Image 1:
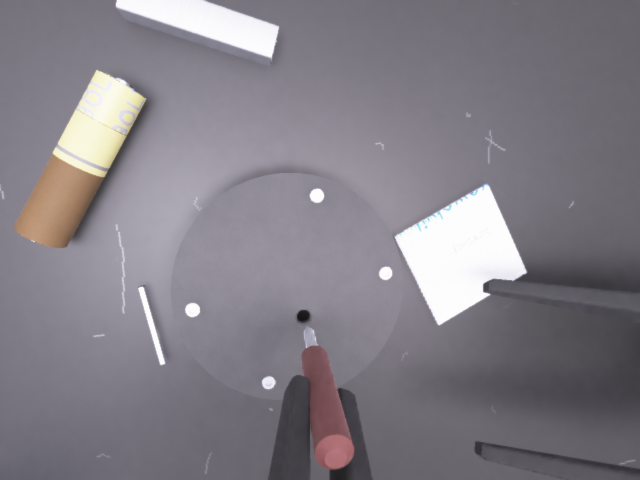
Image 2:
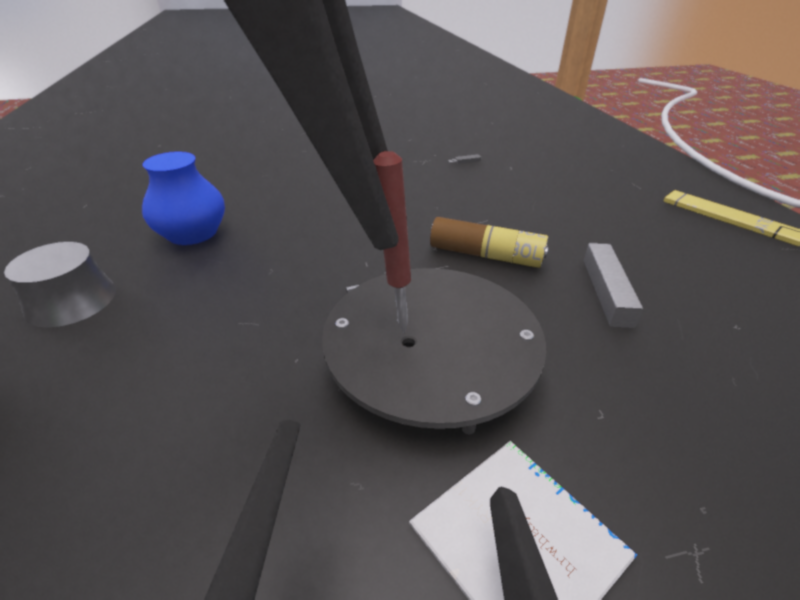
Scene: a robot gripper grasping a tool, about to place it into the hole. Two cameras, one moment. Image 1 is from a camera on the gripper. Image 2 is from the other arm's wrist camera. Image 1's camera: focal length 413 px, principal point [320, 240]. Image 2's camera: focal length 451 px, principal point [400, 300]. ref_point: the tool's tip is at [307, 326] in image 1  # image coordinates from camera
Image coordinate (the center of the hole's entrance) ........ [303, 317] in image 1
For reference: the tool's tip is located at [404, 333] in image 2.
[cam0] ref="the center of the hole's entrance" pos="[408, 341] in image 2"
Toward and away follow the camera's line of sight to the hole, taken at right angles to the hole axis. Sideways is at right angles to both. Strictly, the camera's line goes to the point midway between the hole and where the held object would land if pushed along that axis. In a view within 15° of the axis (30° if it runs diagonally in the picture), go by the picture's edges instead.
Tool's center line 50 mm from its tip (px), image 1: [323, 399]
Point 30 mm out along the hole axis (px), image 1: [314, 344]
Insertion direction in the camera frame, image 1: [-0.16, -0.12, 0.98]
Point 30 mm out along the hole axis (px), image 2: [410, 283]
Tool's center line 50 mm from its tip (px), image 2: [393, 221]
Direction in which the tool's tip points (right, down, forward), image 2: [0.08, 0.80, 0.60]
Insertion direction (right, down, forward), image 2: [0.00, 0.78, 0.62]
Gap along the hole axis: 5.6 mm
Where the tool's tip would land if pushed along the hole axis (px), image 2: [404, 343]
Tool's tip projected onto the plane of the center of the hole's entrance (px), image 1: [305, 322]
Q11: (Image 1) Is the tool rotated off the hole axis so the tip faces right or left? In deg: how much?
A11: Right, 4°
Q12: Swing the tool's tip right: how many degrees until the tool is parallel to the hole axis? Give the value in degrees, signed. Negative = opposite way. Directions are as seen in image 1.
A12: -4
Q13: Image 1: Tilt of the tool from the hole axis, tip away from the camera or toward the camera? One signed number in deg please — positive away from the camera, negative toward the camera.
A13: -3
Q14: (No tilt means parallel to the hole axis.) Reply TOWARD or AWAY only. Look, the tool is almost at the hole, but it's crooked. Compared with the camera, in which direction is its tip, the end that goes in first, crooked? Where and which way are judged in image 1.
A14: TOWARD
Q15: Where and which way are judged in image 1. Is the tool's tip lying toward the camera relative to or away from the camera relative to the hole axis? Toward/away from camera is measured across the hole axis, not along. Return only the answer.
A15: Away
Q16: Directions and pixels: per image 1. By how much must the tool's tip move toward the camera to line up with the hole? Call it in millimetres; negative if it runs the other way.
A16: 2.3
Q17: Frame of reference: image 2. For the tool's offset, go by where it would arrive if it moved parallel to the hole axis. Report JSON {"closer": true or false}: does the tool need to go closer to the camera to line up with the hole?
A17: {"closer": false}
